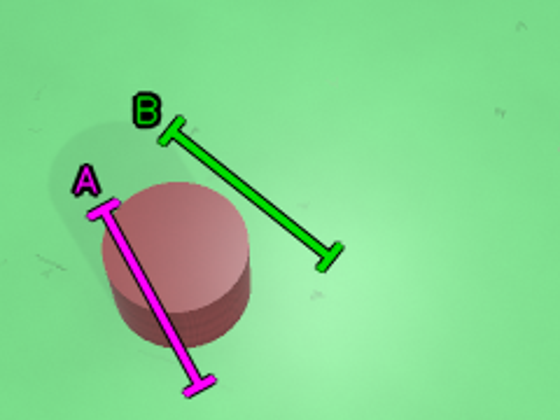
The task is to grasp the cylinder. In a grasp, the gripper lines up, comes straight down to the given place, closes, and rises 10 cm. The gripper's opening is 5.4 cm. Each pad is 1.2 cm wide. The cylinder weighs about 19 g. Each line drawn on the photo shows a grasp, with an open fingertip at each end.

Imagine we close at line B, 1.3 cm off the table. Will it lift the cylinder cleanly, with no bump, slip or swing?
No.
